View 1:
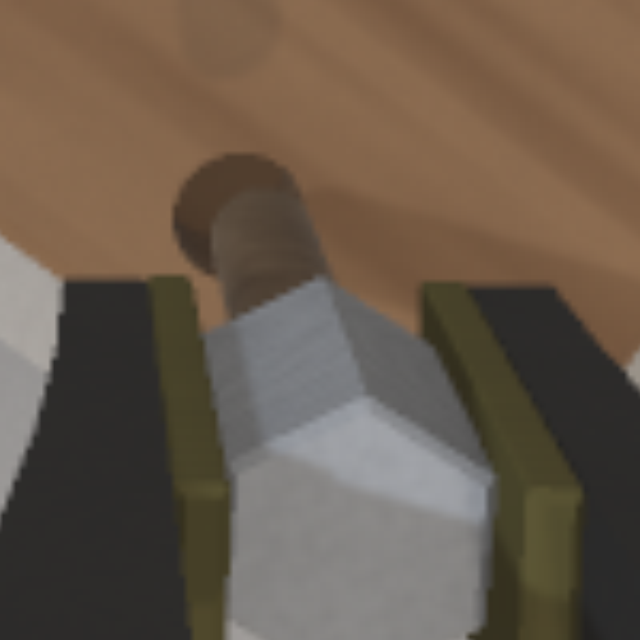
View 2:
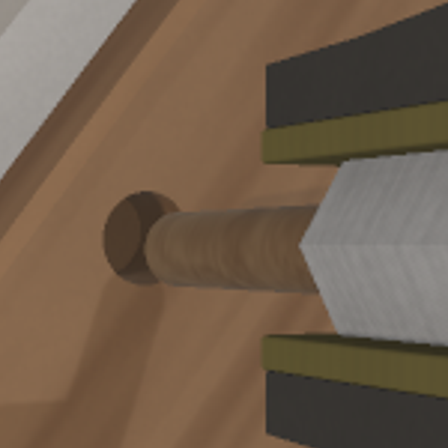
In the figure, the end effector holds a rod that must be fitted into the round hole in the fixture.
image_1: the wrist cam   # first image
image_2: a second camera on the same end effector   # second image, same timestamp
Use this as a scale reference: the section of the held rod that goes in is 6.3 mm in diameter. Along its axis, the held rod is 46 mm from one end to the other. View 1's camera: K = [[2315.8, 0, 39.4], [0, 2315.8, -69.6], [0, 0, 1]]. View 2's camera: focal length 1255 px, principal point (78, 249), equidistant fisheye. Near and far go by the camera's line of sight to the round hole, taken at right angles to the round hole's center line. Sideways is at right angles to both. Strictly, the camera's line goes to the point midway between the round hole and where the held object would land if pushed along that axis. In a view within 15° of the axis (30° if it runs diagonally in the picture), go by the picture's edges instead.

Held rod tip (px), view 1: (262, 238)
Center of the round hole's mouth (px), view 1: (239, 217)
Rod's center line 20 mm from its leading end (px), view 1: (295, 344)
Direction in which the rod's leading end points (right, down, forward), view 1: [0.01, -0.15, 0.99]
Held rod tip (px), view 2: (178, 249)
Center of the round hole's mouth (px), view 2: (146, 238)
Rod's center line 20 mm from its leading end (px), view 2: (306, 249)
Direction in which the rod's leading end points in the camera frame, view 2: [-0.39, 0.00, 0.92]
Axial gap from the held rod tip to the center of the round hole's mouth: 5.7 mm
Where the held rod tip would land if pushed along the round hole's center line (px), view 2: (150, 245)
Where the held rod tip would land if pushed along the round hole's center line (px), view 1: (249, 212)
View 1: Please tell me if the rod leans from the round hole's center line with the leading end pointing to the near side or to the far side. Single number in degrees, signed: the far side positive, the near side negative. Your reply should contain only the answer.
2
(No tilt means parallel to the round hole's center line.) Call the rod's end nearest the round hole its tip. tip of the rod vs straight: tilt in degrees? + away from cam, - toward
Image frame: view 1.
+2°
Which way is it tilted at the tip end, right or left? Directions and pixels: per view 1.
right
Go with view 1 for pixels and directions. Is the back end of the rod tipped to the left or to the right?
left
